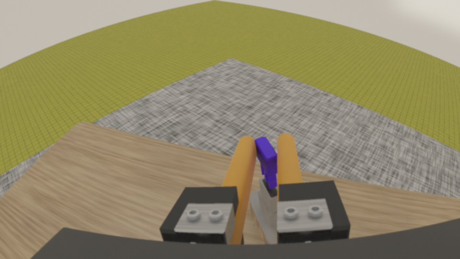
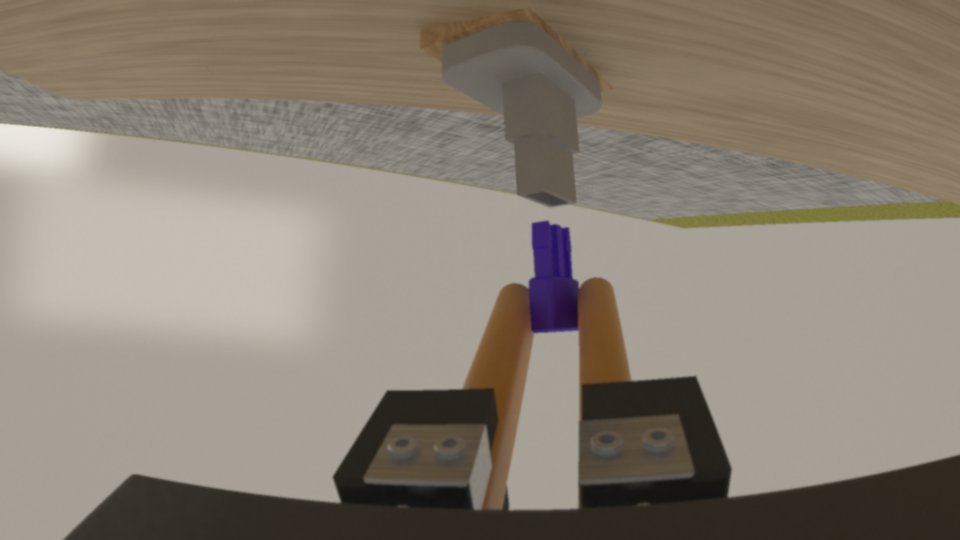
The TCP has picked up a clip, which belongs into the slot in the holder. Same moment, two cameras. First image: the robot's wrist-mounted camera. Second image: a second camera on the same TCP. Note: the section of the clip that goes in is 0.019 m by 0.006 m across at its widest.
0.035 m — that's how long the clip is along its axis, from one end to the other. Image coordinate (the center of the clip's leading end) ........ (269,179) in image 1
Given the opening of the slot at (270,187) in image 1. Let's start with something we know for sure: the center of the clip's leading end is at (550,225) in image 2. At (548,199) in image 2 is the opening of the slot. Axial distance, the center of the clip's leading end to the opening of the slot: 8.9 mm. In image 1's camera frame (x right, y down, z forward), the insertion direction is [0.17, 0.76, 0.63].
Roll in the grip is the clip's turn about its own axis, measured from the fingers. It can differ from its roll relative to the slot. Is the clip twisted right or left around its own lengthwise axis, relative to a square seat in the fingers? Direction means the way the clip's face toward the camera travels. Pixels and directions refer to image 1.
Right
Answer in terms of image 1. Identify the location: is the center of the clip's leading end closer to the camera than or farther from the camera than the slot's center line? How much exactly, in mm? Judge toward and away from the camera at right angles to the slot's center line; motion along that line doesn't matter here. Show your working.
Image 1: tip at (269,179), slot at (270,187)
Image 2: tip at (550,225), slot at (548,199)
Let g be the gap along the axis, d the offset away from image 1's camera, and s the offset to the right in image 1
s ≈ -0.4 mm
In image 1 it looks 5.5 mm out along the axis: 0.6 g + 0.8 d = 5.5
In image 2 it looks 8.7 mm out along the axis: 0.97 g + 0.24 d + 0.03 s = 8.7
Solving: g = 8.9 mm, d = 0.2 mm
Answer: Farther, 0.2 mm
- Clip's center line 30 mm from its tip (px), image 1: (266,152)
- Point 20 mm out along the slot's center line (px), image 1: (268,170)
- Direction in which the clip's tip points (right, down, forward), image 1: [0.17, 0.76, 0.63]
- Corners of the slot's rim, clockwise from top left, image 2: (524,195), (543,191), (570,203), (552,206)
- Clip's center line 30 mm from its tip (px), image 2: (556,315)
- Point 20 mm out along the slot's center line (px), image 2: (551,258)
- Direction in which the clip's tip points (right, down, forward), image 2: [-0.05, -0.99, 0.12]
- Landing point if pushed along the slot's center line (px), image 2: (549,199)
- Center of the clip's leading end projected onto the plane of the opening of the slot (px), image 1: (269,186)
